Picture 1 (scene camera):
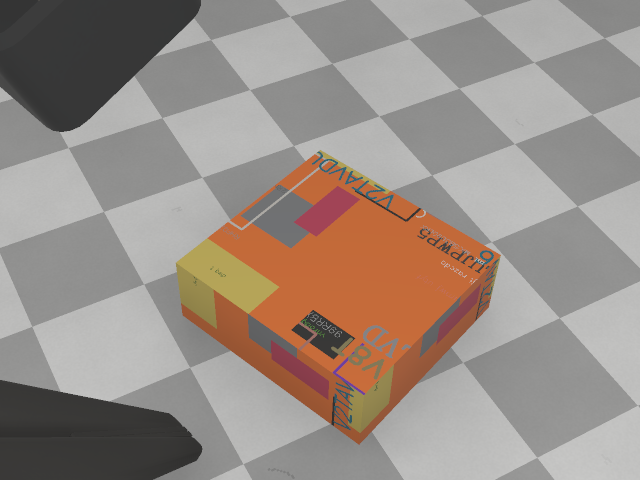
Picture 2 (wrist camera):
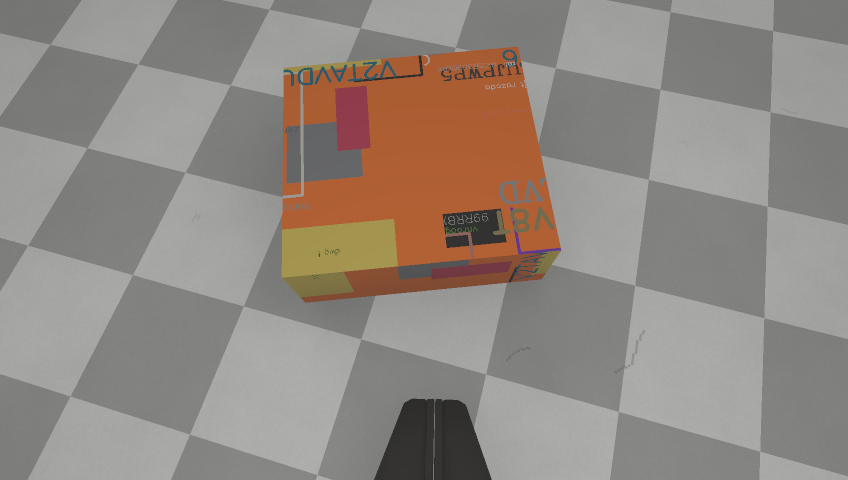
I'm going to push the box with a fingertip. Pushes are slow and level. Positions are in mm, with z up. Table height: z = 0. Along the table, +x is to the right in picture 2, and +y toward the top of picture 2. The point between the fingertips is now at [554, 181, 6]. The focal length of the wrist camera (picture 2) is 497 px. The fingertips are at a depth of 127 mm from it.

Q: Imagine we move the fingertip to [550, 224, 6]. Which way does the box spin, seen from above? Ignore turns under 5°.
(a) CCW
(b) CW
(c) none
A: c

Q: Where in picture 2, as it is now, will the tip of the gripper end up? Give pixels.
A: [419, 247]

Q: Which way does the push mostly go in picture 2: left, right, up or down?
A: up

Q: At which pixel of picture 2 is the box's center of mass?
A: [412, 173]

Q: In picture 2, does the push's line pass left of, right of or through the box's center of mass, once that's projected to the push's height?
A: Through it
